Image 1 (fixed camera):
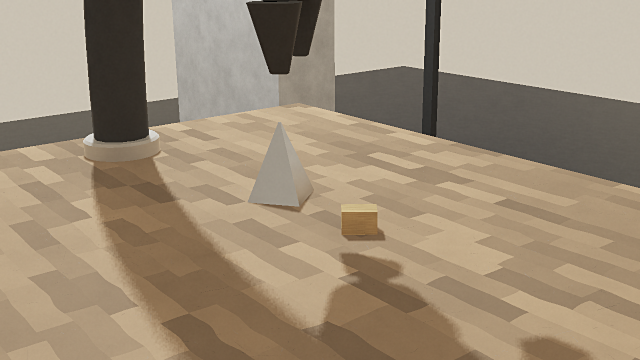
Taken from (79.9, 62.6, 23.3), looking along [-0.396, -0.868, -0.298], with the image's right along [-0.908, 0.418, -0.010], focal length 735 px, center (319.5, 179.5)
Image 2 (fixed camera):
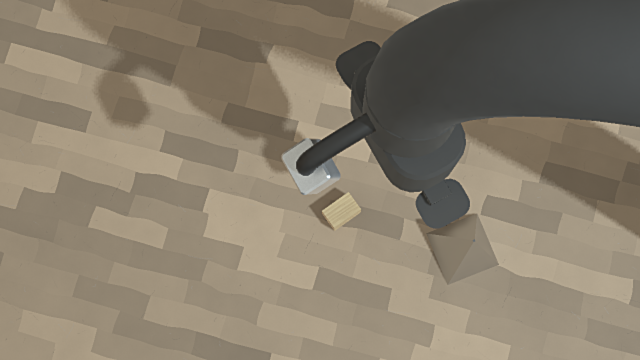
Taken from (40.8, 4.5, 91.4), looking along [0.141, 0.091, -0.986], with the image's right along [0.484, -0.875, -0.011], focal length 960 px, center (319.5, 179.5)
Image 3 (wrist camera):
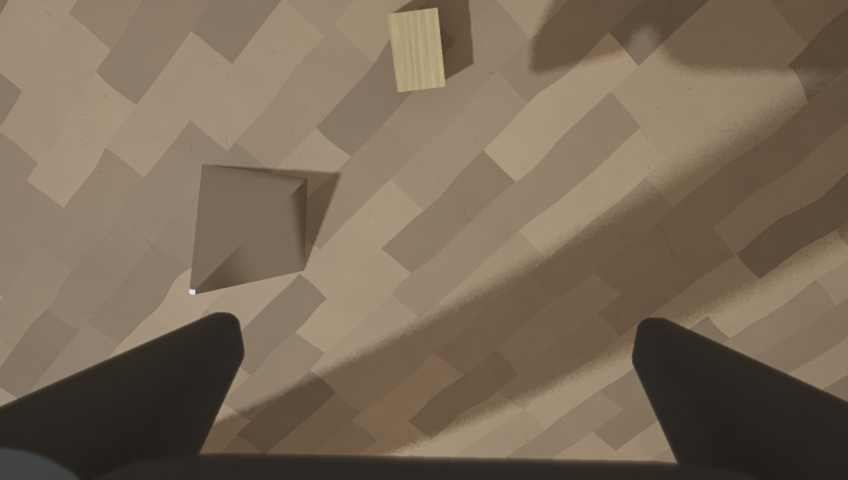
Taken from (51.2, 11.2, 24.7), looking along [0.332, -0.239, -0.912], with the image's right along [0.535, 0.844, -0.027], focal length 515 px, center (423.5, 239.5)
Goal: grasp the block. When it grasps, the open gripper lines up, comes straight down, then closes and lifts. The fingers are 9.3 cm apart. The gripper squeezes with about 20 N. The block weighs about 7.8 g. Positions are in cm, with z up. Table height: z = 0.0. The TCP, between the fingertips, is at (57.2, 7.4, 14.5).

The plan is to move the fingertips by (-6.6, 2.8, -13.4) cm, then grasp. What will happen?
It's held firmly, and lifts cleanly.

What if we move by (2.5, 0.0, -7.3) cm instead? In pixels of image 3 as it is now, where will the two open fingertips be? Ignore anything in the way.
(351, 272) and (594, 275)

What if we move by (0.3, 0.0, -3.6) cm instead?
(289, 275) and (597, 278)

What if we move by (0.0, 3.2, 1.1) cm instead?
(343, 299) and (806, 305)

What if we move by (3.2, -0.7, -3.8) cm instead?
(328, 347) and (612, 351)

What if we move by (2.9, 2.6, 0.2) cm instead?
(399, 379) and (791, 385)

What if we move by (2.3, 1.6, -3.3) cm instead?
(367, 303) and (675, 307)

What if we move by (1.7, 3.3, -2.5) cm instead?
(403, 277) and (742, 281)
